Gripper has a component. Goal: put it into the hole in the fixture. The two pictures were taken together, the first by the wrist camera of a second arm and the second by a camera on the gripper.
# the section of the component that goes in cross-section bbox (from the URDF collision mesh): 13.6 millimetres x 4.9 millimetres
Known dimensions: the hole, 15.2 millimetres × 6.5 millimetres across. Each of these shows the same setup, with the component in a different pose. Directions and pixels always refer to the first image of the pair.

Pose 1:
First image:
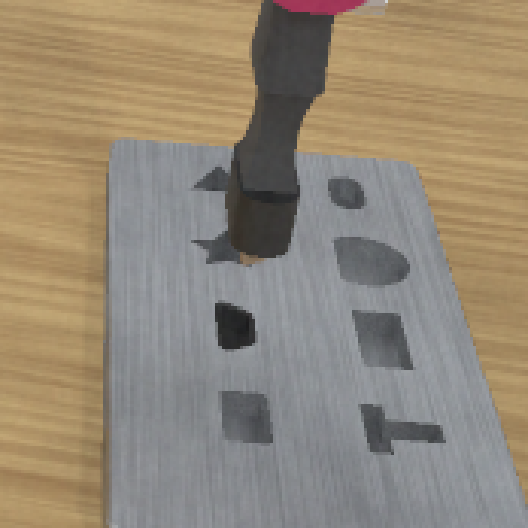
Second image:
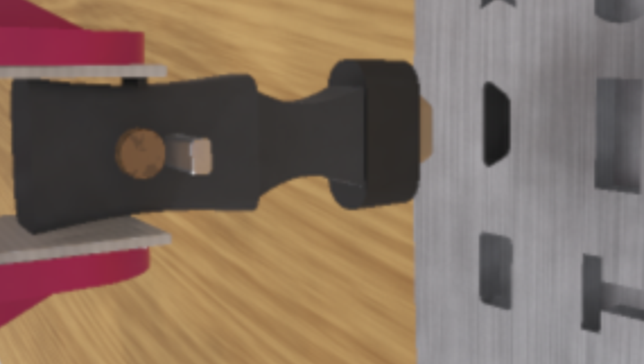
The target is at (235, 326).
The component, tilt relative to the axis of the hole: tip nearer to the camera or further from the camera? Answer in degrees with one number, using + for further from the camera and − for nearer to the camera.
0.0

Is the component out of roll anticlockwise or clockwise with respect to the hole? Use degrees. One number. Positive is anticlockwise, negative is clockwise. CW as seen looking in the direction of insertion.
0.0

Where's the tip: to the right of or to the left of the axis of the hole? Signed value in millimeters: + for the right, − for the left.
0

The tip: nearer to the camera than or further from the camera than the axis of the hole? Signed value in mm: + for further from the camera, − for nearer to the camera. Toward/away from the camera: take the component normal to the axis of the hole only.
0
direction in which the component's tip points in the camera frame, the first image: [-0.05, 0.78, 0.62]

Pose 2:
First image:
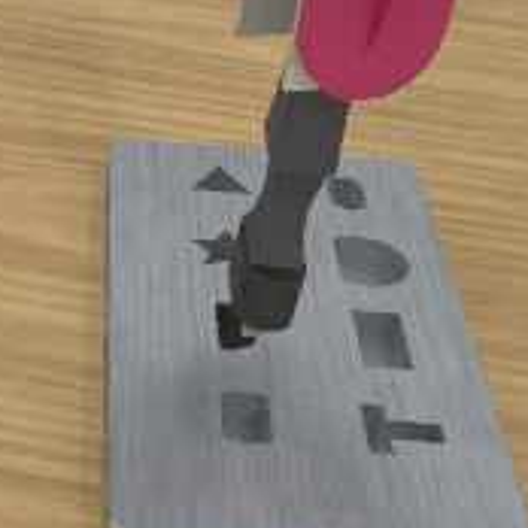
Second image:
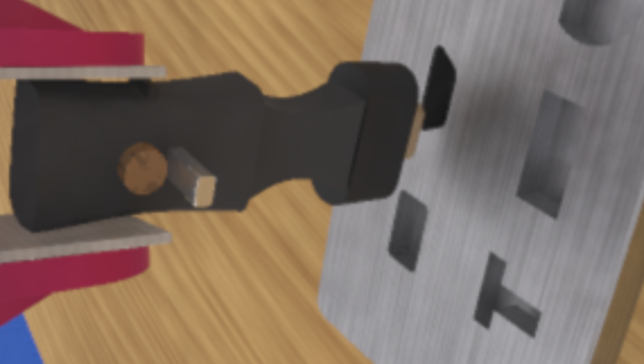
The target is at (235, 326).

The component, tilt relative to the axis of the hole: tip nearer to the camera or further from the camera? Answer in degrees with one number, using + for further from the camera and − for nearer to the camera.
-2.0

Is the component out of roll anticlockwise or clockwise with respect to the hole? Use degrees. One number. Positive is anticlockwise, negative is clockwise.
-0.8

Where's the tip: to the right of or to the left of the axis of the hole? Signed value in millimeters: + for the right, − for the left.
3

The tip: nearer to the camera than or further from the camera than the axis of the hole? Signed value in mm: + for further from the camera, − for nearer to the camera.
-6
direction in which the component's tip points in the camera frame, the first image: [-0.11, 0.79, 0.60]

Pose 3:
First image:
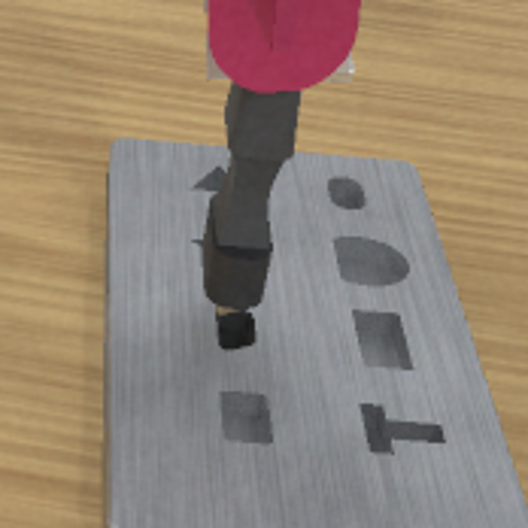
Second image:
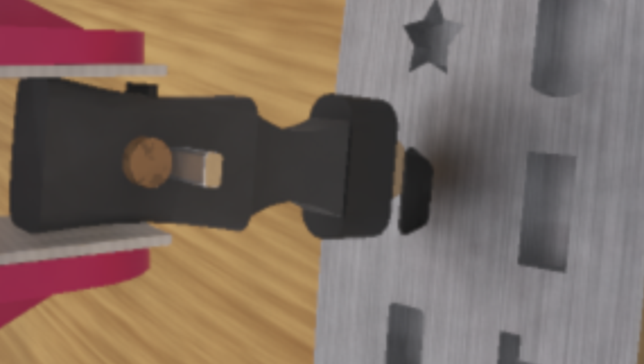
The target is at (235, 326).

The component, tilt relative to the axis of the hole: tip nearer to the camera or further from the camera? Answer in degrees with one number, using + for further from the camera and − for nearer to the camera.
1.0

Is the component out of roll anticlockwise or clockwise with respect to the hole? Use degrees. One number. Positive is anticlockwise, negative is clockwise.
-0.2

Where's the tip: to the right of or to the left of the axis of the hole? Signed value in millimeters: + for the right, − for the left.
-3

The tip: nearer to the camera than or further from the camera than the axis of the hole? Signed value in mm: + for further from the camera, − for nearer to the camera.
4
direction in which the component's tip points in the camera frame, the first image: [-0.05, 0.77, 0.63]

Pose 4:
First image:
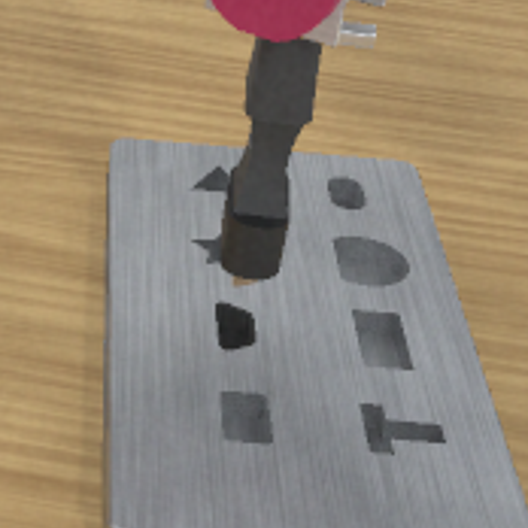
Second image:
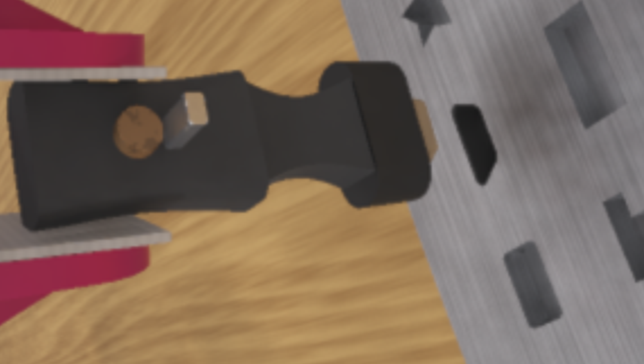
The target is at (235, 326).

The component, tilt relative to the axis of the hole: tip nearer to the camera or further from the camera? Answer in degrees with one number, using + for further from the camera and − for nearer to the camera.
0.0

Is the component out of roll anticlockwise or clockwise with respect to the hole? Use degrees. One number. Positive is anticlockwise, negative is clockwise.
-4.5

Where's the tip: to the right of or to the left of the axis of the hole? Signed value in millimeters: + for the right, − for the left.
0

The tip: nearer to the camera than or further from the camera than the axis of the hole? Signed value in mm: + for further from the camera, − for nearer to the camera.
3
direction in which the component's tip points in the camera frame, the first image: [-0.05, 0.78, 0.62]

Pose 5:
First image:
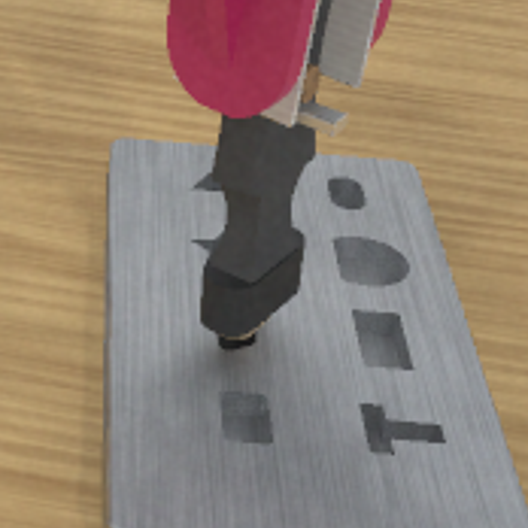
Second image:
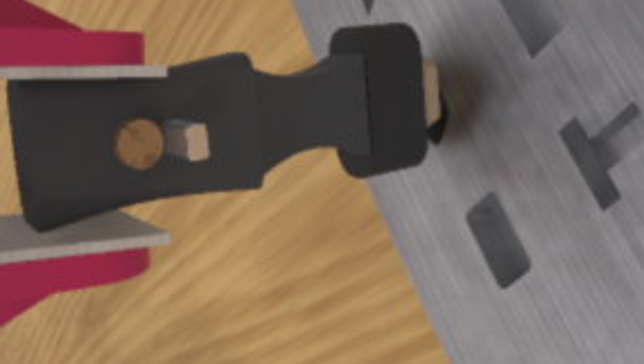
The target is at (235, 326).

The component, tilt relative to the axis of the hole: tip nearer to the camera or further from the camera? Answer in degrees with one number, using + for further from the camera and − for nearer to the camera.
4.1

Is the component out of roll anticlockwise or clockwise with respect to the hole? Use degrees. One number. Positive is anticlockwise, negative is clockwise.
-37.8

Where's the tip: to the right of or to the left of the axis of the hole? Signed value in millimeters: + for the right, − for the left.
2
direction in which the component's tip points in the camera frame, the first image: [0.04, 0.75, 0.66]

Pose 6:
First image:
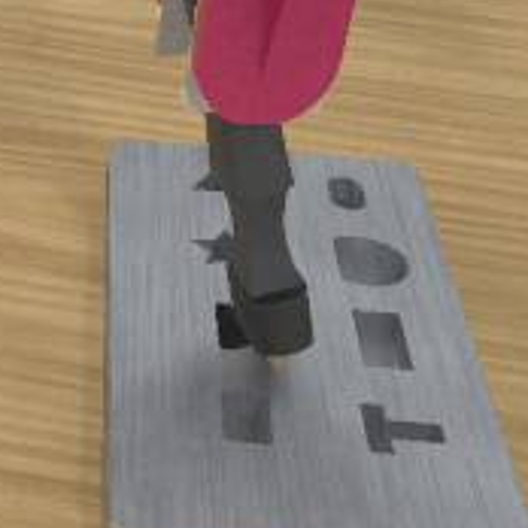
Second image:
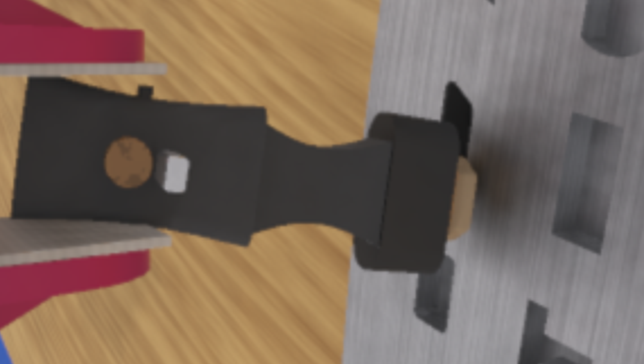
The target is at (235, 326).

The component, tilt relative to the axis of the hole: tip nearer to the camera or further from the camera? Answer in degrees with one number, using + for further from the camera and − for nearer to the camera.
-3.7

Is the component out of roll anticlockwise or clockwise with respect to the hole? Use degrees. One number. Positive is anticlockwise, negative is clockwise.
11.1

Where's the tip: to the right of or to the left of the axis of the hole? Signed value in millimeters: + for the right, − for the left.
8

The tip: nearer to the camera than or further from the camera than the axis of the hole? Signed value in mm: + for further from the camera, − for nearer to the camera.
-8
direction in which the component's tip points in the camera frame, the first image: [0.23, 0.84, 0.49]
